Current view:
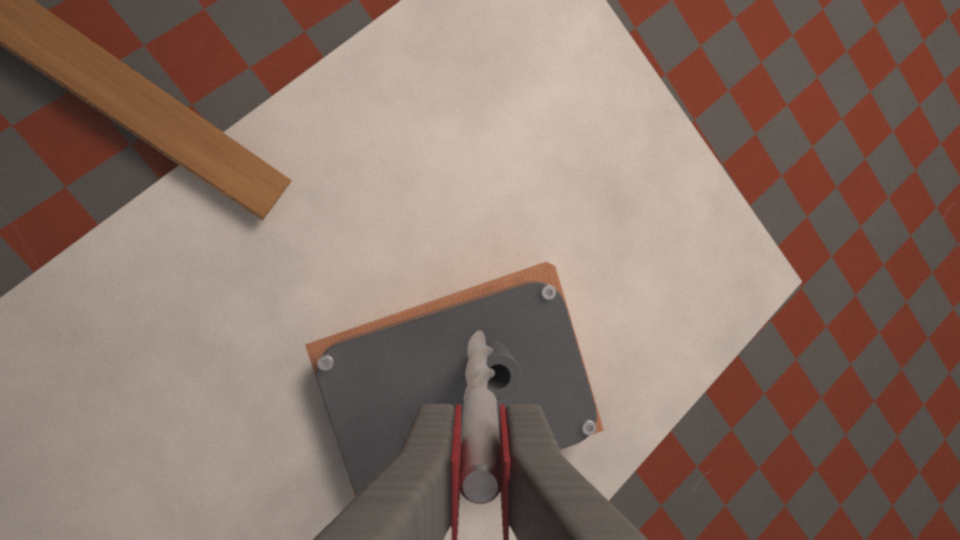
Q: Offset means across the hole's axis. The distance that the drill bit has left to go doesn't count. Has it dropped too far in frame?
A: No

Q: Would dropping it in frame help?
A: Yes

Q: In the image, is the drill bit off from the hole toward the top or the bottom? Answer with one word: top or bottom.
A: top

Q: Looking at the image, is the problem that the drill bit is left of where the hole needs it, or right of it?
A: It's left of it.

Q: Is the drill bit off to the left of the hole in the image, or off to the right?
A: It's off to the left.

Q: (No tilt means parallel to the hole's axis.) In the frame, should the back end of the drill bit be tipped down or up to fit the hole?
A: up

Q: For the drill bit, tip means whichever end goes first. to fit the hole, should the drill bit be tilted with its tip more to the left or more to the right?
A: left

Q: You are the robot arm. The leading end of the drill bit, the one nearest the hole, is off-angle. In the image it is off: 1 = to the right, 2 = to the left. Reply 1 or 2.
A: 1

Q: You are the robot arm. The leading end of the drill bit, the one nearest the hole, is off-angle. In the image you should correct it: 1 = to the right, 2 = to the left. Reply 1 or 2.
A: 2
